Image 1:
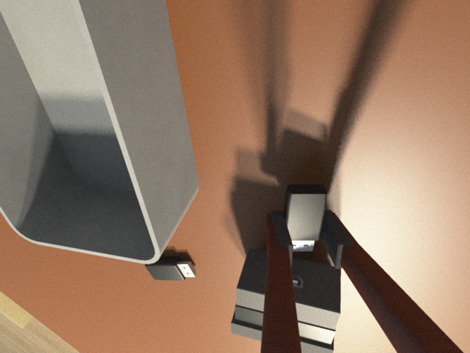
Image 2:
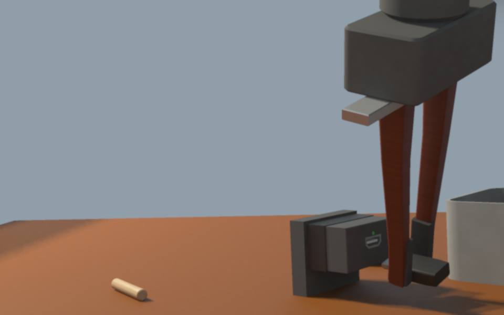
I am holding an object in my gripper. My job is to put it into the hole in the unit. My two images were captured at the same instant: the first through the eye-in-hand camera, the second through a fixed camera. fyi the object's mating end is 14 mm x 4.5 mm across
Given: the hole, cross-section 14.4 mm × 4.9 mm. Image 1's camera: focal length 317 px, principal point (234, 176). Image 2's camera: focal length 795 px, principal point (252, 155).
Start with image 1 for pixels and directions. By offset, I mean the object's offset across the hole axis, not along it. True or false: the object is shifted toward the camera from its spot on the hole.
False
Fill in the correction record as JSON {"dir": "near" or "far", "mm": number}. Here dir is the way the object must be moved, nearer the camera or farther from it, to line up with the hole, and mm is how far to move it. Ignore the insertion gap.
{"dir": "near", "mm": 11.1}
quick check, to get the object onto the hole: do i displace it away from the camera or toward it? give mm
toward the camera, 11.1 mm
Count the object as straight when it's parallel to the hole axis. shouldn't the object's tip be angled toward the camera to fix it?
no
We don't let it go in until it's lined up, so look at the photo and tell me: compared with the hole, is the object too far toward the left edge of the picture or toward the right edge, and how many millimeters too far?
Toward the right edge, 3.0 mm
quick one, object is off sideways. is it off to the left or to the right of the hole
to the right
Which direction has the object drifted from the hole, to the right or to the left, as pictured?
It has drifted to the right.
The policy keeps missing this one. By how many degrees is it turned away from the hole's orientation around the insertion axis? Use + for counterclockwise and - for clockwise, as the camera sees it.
16.2°
